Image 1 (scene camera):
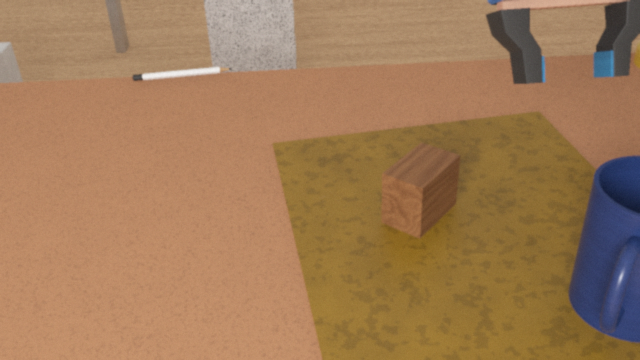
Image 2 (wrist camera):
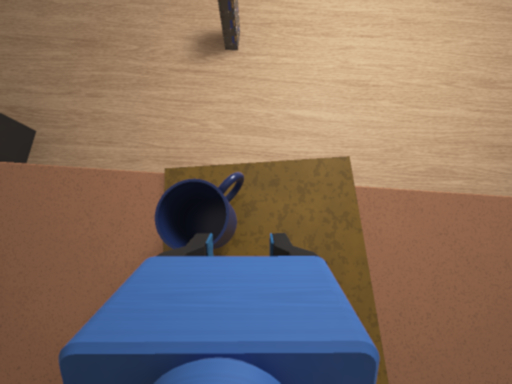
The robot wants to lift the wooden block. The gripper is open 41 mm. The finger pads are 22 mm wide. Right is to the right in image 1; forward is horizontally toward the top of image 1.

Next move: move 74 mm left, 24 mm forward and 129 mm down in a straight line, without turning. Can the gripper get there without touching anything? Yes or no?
Yes
